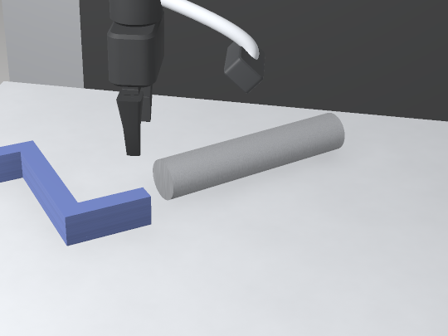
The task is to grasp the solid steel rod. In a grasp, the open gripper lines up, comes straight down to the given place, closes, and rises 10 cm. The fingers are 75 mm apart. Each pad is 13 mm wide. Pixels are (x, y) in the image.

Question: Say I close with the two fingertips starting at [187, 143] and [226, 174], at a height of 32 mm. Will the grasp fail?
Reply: Yes
